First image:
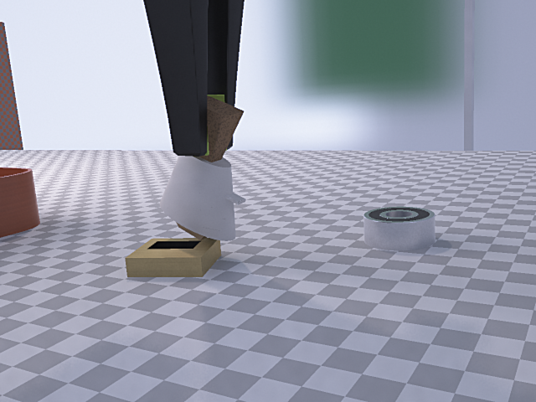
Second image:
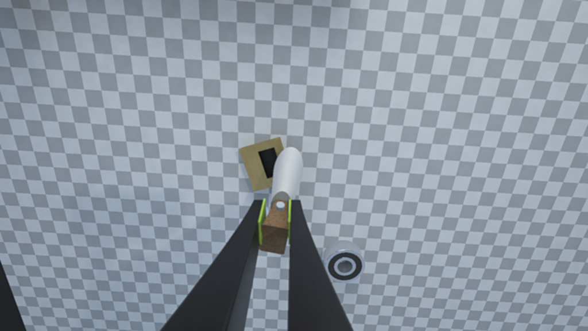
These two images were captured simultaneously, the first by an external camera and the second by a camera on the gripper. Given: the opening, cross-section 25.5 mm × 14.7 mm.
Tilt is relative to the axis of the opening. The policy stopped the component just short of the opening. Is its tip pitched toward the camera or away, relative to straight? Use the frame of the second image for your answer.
Its tip is pitched toward the camera.

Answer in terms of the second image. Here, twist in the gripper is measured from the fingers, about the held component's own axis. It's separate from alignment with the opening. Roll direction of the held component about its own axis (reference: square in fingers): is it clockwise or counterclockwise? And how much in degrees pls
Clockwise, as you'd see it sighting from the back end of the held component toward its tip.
Clockwise, 8 deg

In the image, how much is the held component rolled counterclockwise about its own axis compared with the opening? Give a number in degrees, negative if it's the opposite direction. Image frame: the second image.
-26

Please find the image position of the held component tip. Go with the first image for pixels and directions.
(194, 231)

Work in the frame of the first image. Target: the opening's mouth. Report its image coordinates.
(174, 244)

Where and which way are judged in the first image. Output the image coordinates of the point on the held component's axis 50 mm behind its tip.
(207, 148)

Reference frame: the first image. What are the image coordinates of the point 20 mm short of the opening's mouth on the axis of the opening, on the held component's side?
(170, 208)

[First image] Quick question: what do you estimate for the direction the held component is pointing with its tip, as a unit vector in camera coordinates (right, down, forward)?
[-0.19, 0.88, 0.43]

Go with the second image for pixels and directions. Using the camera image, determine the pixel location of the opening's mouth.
(270, 163)

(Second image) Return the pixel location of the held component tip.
(289, 167)

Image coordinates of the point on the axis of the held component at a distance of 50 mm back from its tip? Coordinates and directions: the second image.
(279, 211)

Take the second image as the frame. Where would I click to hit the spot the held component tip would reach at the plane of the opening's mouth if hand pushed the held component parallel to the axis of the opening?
(289, 166)

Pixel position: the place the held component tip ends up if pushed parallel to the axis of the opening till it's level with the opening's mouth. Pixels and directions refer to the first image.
(195, 237)
